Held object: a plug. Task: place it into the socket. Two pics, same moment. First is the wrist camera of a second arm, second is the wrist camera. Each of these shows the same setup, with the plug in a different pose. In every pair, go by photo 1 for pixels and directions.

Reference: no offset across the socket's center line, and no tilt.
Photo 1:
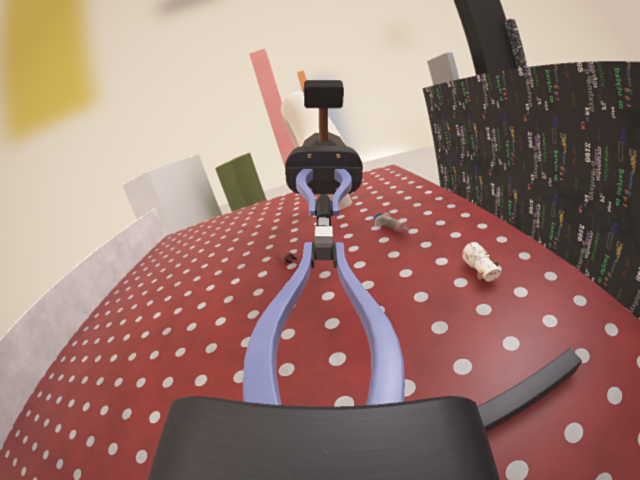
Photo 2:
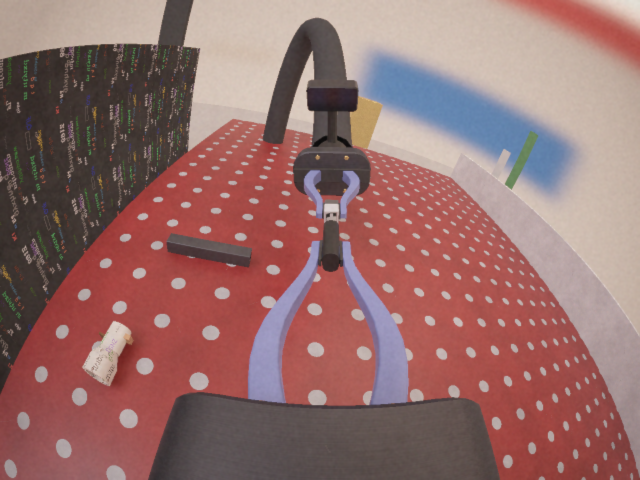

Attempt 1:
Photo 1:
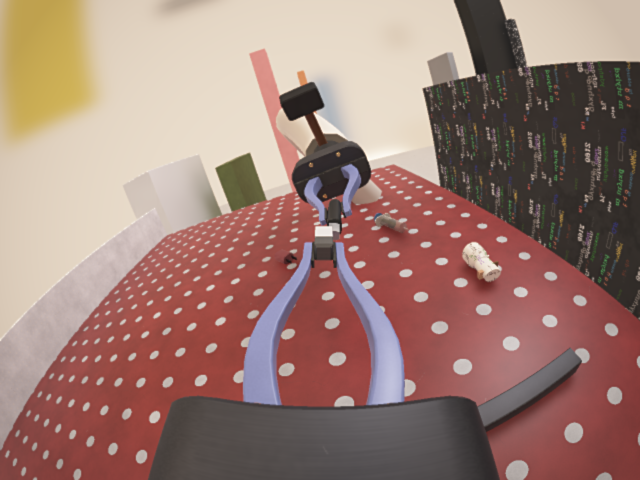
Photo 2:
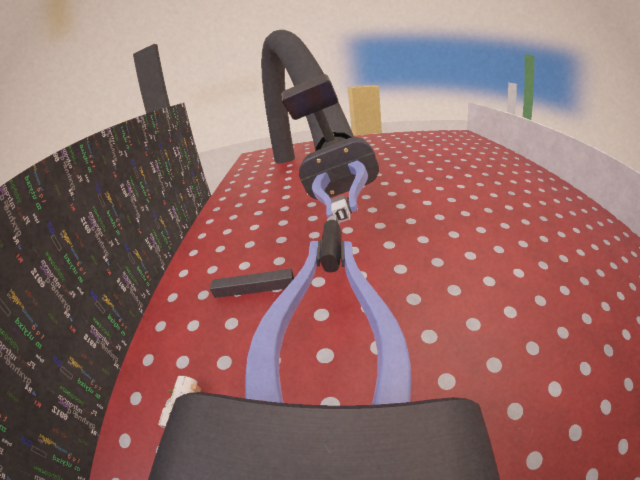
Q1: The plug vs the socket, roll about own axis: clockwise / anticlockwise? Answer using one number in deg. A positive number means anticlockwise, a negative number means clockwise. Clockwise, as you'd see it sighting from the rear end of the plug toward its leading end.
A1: -1.7
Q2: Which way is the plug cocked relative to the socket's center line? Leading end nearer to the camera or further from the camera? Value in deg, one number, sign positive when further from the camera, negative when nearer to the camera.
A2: -0.8
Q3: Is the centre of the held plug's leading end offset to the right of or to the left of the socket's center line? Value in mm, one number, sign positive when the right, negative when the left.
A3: 6.9
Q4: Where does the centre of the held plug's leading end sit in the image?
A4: x=334, y=235
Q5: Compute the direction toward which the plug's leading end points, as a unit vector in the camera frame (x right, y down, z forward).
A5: [-0.05, 0.49, -0.87]

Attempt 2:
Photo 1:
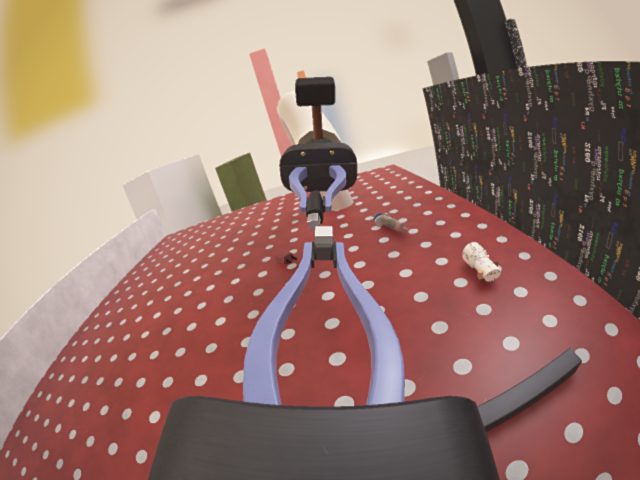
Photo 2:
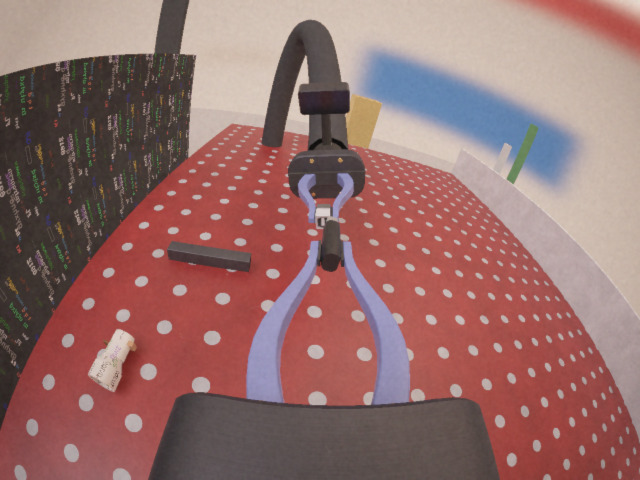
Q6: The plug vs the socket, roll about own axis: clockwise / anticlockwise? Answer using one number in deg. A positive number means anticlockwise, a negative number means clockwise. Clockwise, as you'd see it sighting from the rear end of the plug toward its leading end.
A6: -18.1
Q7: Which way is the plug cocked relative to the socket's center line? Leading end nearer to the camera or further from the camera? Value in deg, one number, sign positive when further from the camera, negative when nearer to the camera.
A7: 0.0
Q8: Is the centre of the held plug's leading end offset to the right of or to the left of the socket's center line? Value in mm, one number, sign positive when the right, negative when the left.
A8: -6.8
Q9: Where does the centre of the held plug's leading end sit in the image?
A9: x=314, y=225
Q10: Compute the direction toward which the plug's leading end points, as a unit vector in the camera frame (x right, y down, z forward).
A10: [0.00, 0.50, -0.87]
